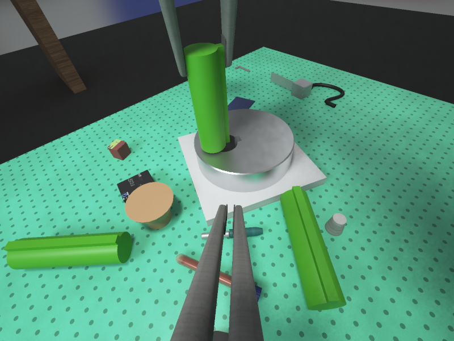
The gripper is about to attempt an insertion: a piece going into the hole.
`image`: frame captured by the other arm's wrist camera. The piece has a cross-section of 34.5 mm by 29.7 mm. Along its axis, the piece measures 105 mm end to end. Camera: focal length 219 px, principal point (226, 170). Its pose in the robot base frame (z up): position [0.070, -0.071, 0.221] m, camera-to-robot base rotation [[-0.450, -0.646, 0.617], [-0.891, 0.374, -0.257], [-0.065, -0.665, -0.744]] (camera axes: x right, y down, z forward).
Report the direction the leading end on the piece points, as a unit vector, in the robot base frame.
[0.00, 0.00, -1.00]
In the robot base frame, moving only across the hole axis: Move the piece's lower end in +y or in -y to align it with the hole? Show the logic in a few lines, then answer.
Move right ≈ 13.2 mm, along [-0.35, -0.93, 0.00]
Move away from the camera ≈ 3.7 mm, along [0.93, -0.35, 0.00]
y: 13.2 × -0.93 + 3.7 × -0.35 = -13.6 mm
Answer: -y
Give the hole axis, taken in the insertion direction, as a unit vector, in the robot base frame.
[0.00, 0.00, -1.00]
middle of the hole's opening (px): (224, 142)
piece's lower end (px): (213, 144)
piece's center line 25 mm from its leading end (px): (211, 127)
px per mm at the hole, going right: 0.8
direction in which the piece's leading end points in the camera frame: [0.06, 0.66, 0.75]
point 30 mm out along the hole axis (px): (222, 122)
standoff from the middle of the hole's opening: 2.5 mm
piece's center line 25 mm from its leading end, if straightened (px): (210, 127)
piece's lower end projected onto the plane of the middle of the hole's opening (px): (213, 146)
